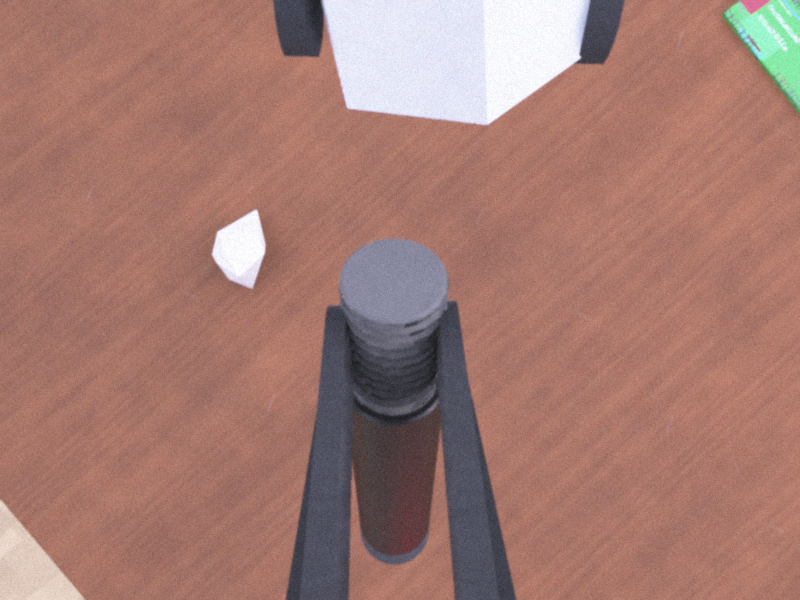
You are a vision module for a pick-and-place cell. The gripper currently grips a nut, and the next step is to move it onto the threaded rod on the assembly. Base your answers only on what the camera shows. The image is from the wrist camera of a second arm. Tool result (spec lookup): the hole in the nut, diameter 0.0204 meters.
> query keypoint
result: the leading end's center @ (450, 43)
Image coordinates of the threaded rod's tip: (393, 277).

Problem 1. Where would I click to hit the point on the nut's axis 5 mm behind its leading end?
(448, 9)
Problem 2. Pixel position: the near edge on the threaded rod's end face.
(391, 319)
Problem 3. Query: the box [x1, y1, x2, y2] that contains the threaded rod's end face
[342, 238, 444, 319]
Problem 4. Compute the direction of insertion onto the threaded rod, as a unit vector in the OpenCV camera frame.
[0.00, 0.59, 0.81]
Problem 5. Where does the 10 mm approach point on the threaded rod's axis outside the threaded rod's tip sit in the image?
(393, 240)
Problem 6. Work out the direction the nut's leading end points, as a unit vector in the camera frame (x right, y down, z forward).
[0.12, 0.60, 0.79]
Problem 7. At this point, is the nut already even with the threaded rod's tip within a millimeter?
no
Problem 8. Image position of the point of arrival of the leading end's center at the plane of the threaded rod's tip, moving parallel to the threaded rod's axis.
(436, 238)
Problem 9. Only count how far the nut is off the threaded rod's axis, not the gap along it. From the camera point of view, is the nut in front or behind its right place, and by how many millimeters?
Behind, 9.5 mm
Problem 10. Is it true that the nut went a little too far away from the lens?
Yes
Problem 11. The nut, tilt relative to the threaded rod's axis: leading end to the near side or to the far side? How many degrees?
0 degrees
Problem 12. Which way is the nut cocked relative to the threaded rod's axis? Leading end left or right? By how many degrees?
right, 7 degrees
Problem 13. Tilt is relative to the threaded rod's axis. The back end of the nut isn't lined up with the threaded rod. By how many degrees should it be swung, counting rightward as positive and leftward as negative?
+7°
